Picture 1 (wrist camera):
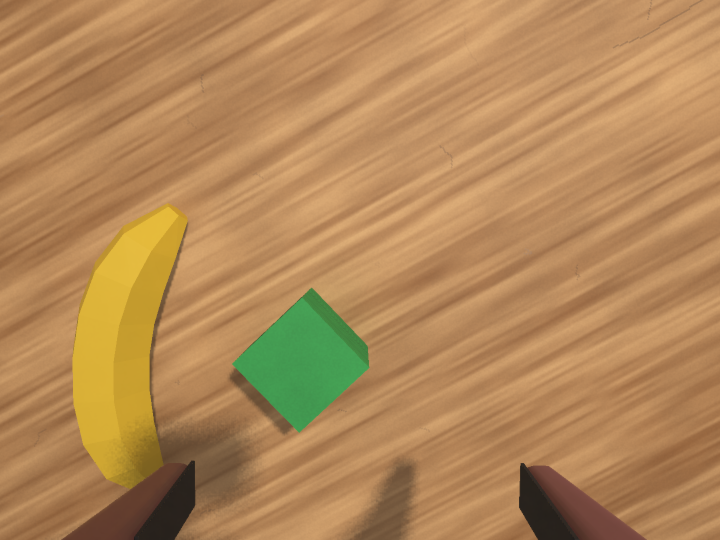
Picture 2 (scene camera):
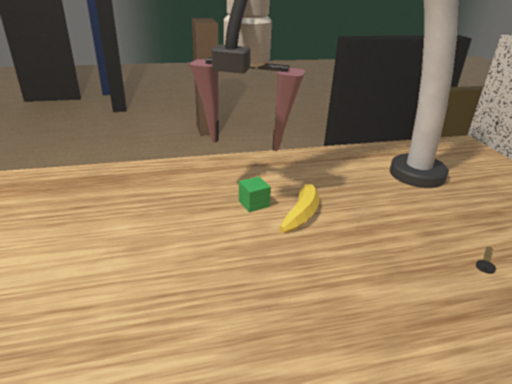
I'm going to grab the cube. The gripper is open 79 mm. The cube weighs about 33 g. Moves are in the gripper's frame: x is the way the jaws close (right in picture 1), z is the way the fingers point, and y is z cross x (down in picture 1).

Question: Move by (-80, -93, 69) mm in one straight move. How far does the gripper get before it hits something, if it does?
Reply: All the way
